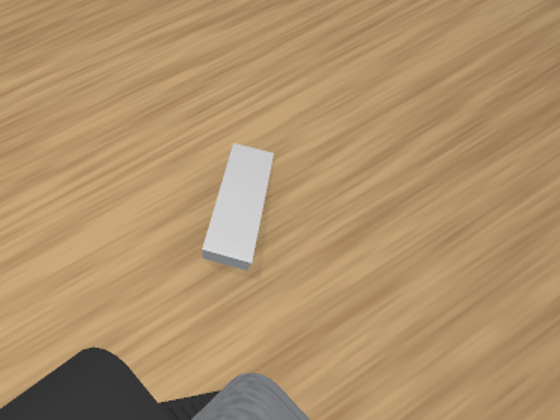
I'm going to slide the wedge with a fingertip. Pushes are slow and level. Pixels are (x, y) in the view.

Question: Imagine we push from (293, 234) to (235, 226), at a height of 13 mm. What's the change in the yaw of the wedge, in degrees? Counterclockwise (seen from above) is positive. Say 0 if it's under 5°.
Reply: -39
